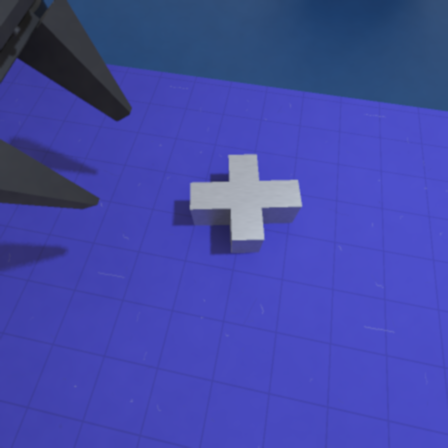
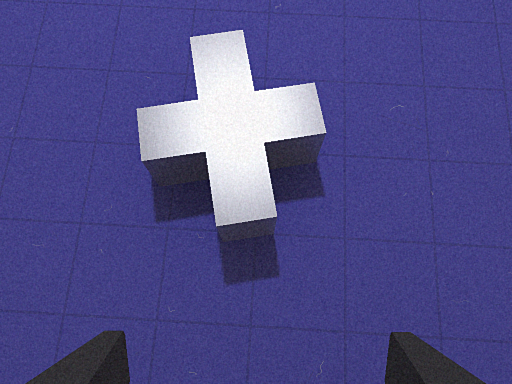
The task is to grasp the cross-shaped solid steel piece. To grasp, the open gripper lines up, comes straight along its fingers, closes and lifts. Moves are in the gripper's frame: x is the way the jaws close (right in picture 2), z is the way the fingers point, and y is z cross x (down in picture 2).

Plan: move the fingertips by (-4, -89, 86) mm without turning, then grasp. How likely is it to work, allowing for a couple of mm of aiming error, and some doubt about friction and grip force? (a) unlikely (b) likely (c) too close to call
a
